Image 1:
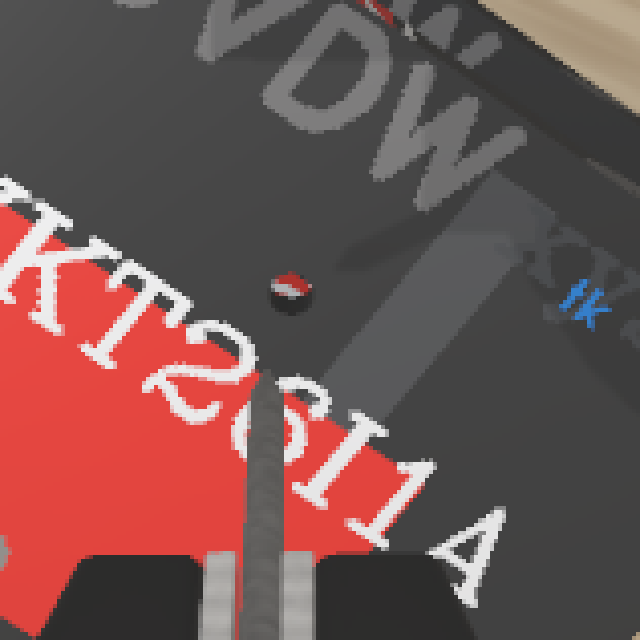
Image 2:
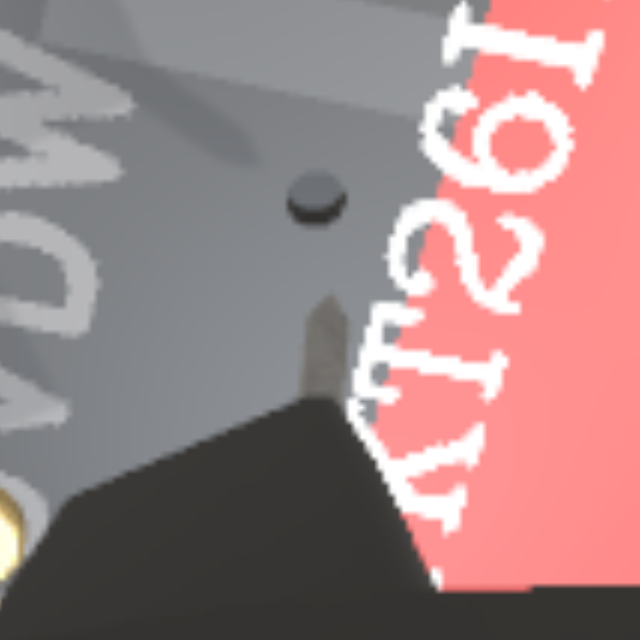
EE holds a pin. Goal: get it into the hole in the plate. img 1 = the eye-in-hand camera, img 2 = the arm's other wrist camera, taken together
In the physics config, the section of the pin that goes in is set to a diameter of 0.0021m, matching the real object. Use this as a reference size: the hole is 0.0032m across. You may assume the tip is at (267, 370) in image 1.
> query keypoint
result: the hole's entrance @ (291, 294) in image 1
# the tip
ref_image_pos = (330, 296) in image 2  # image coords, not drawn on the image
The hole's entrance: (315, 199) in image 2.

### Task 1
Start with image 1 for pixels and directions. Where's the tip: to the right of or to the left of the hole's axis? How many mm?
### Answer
1.4 mm left
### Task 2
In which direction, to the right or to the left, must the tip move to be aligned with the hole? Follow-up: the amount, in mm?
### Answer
1.4 mm right
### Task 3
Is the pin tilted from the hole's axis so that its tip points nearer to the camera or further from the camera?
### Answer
further
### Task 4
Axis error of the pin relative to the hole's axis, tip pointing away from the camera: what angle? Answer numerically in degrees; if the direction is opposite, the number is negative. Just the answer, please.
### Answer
5
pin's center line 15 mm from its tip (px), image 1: (263, 513)
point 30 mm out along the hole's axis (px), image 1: (284, 619)
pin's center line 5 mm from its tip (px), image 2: (325, 344)
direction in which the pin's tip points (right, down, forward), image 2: [0.11, -0.50, 0.86]
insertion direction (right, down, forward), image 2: [0.03, -0.48, 0.88]
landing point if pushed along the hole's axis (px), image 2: (324, 223)
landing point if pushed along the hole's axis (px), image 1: (270, 293)
